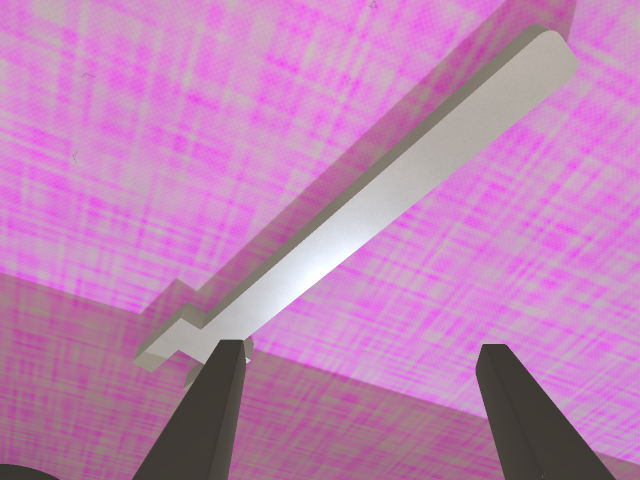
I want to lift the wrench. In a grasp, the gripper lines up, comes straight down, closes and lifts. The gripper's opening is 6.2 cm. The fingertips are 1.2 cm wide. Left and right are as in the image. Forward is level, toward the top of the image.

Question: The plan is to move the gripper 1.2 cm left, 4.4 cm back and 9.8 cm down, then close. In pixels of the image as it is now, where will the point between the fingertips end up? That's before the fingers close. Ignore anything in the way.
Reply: (320, 261)

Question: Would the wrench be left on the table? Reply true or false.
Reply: true

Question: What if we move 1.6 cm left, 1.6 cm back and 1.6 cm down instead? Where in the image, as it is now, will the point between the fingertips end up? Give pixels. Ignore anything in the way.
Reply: (304, 348)

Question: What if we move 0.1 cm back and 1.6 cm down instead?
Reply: (358, 315)
